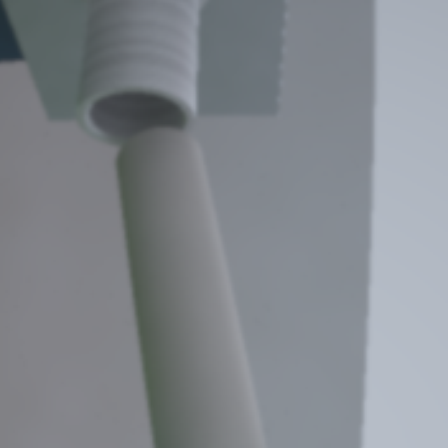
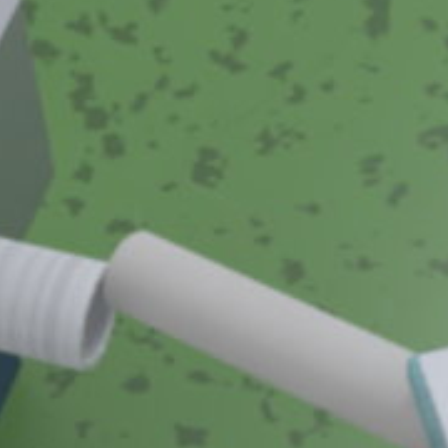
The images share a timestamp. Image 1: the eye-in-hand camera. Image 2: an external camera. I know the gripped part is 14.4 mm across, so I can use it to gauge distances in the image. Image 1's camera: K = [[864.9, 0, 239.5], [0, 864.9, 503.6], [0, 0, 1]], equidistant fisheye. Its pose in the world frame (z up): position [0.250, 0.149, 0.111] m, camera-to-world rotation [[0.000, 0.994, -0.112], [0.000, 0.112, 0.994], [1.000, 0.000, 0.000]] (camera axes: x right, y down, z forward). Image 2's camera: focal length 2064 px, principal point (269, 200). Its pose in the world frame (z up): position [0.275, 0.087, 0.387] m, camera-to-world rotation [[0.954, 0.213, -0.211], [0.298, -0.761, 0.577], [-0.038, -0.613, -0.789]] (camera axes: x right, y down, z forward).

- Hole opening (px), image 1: (135, 119)
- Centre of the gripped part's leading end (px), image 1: (158, 159)
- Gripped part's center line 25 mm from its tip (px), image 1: (177, 268)
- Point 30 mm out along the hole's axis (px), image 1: (127, 291)
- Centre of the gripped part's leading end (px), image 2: (130, 270)
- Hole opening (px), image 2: (100, 317)
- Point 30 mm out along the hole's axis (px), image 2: (265, 357)
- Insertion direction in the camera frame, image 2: [-0.95, -0.21, 0.21]
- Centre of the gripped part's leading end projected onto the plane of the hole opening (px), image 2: (116, 266)
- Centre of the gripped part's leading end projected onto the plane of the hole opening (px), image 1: (159, 146)

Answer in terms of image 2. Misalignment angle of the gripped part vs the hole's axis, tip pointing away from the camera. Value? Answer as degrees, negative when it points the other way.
19

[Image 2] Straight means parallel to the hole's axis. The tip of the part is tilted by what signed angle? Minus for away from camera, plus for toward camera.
-19°

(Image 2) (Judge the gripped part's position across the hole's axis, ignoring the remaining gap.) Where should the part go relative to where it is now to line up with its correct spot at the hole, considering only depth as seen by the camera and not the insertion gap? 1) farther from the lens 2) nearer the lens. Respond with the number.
2

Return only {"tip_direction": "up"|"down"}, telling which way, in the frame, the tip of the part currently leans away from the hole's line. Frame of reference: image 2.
{"tip_direction": "up"}
